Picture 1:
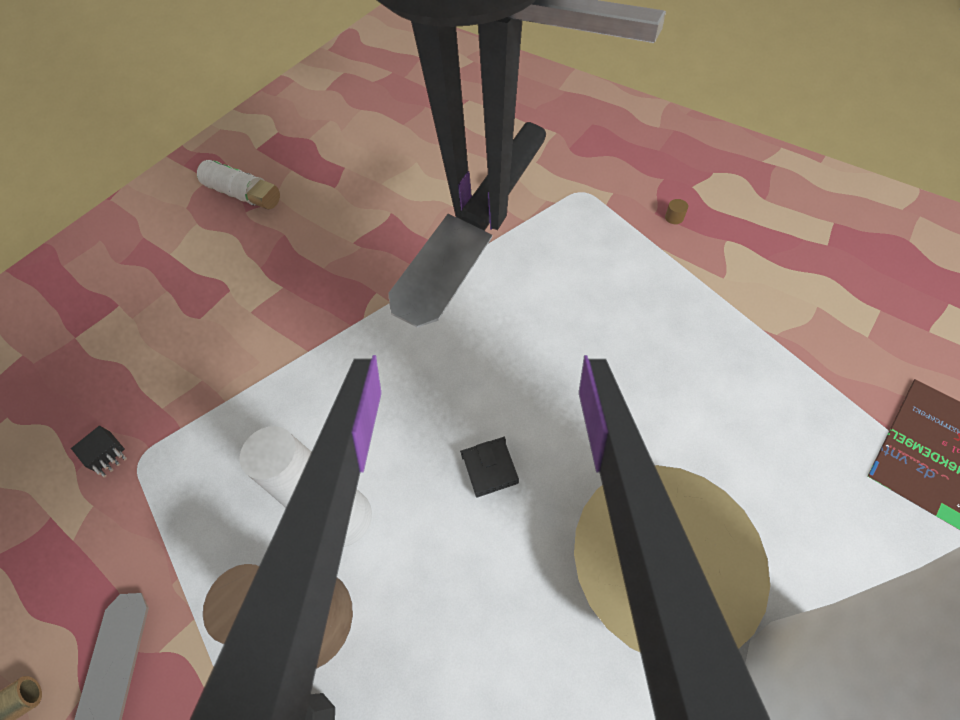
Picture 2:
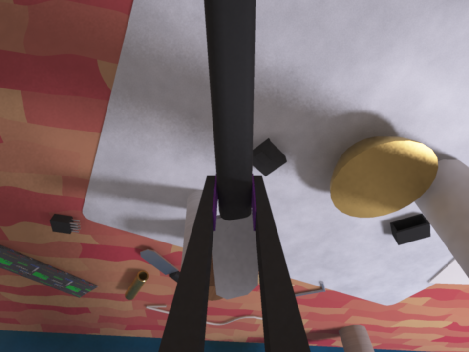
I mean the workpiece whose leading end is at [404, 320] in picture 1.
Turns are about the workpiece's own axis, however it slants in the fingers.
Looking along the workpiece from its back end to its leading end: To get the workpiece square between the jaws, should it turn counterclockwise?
no
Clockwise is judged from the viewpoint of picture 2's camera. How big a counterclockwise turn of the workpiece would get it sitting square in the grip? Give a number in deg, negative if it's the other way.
-13
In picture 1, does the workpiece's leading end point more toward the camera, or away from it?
toward
